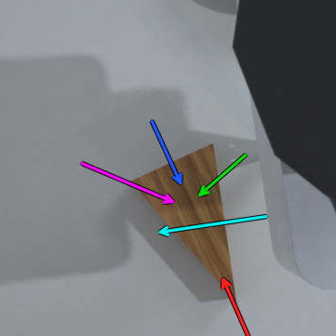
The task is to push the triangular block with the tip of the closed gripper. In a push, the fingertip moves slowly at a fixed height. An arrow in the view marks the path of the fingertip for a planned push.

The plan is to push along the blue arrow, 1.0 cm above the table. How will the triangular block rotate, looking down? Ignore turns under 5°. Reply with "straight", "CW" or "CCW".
straight

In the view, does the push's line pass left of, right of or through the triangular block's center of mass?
Through it

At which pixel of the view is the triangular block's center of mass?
(193, 209)

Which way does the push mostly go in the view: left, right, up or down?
down
